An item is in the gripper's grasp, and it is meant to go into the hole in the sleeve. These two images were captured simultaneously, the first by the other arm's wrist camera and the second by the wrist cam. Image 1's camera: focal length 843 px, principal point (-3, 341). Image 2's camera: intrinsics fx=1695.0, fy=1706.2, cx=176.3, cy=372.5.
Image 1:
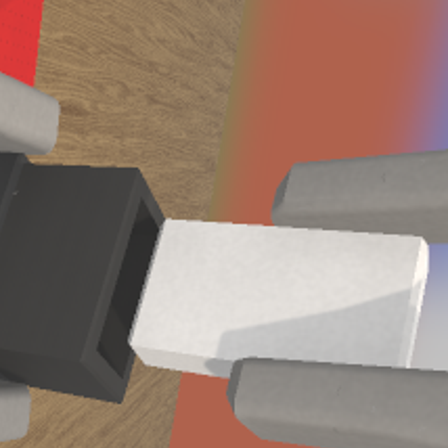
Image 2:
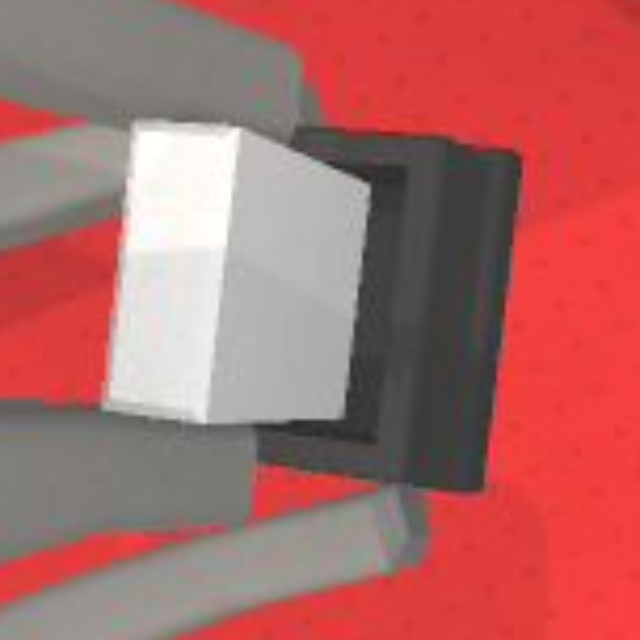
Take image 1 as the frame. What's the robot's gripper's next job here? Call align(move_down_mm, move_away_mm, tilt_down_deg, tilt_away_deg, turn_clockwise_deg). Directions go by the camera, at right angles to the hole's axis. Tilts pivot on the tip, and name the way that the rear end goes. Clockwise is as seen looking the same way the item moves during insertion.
align(0.0, 0.0, 0, 0, 0)
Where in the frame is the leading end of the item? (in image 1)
(150, 291)
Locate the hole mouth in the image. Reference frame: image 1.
(131, 289)
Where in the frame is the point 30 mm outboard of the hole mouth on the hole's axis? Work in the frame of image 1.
(380, 318)
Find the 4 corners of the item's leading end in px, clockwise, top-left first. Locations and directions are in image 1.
(160, 226), (171, 246), (140, 356), (127, 341)
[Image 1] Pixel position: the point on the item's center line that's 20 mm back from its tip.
(311, 310)
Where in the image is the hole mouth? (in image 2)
(325, 299)
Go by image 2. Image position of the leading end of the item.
(316, 297)
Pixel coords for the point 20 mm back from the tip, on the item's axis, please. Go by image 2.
(228, 281)
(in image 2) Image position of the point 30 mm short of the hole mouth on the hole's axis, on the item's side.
(187, 273)
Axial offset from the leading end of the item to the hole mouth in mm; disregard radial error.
2.5 mm
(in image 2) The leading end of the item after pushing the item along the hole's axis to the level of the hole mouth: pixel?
(325, 299)
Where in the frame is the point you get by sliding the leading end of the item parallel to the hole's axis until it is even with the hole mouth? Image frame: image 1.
(131, 289)
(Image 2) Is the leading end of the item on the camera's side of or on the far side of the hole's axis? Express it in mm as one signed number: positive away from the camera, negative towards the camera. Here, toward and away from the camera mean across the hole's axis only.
0.0
